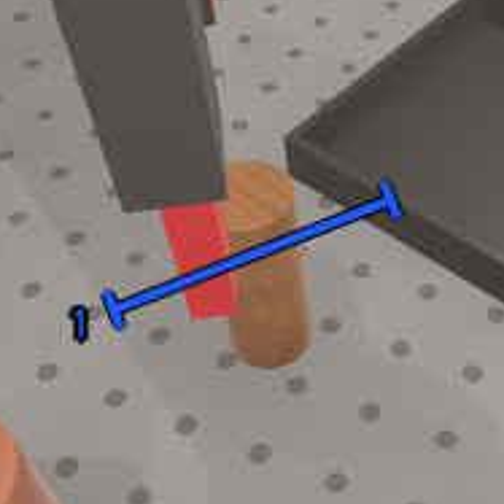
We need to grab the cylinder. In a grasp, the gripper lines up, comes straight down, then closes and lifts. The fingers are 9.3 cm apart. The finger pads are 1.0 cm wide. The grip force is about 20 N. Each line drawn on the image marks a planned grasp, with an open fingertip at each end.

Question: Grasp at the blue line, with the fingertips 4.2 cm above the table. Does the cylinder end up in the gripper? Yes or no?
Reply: Yes
